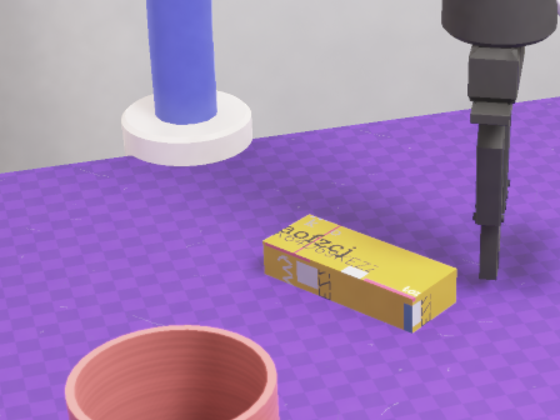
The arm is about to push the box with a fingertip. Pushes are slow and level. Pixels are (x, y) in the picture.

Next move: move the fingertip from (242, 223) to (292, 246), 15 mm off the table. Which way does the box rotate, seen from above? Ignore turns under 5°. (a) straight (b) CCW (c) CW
a
